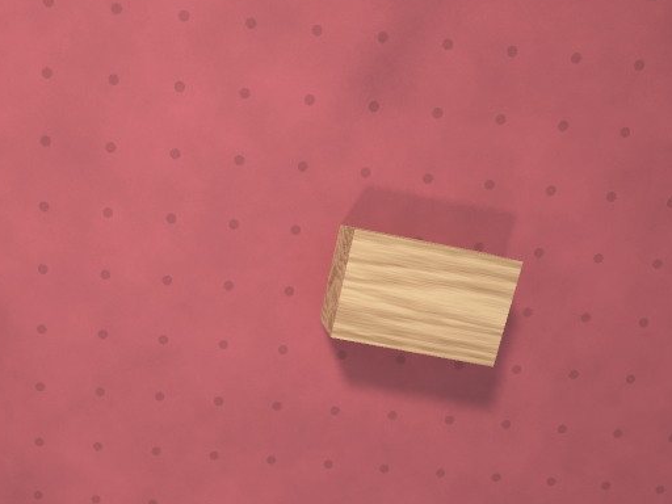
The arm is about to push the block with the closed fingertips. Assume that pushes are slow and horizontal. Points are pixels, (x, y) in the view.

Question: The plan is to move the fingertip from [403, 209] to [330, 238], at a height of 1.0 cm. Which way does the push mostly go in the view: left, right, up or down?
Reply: left

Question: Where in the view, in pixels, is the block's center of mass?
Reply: [413, 292]

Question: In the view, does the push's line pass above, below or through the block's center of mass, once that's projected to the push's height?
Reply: Above it

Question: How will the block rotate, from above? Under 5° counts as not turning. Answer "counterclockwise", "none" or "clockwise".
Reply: counterclockwise
